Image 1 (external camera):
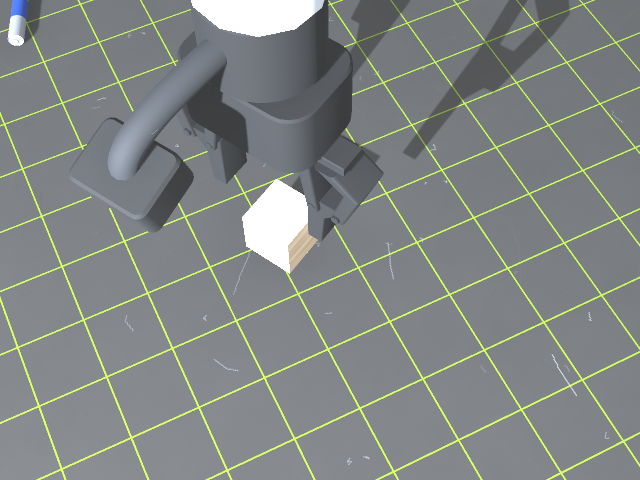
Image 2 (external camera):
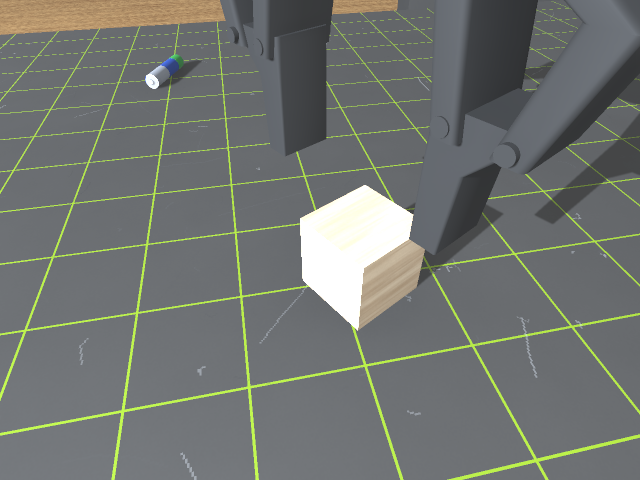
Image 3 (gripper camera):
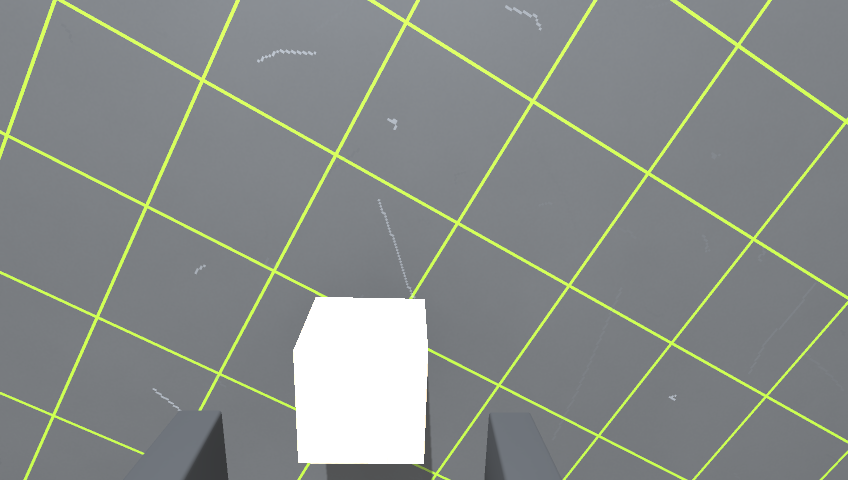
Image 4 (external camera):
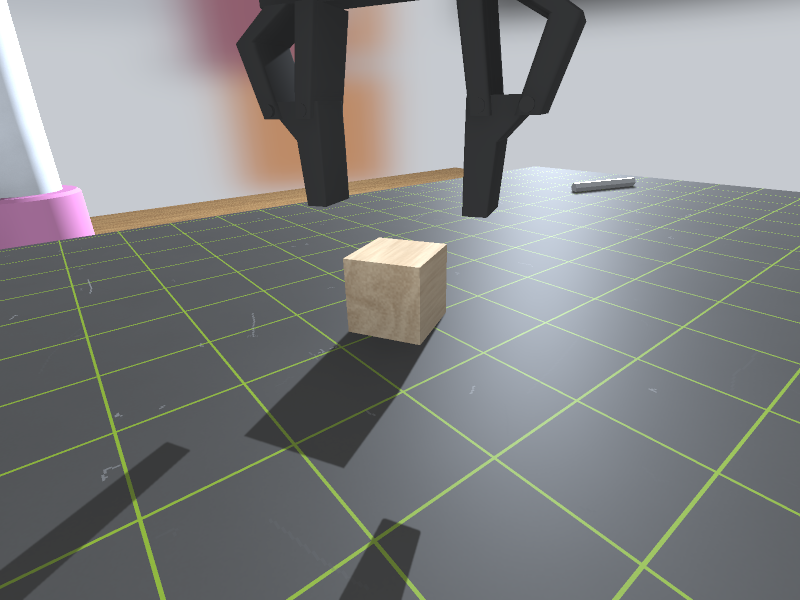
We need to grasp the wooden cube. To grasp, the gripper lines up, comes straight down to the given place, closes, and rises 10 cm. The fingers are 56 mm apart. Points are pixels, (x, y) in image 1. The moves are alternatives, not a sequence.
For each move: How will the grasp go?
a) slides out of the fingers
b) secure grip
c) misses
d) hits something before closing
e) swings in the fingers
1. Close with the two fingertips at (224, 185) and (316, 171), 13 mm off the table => c
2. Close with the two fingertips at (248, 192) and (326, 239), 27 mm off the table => b
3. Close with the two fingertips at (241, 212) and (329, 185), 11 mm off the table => a
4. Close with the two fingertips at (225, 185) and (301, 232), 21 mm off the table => d
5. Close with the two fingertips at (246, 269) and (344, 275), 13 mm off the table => a
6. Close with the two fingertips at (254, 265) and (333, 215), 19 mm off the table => b
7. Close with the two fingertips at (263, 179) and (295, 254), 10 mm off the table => d
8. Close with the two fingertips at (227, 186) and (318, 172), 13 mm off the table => c
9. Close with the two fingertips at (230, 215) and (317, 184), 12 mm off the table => a
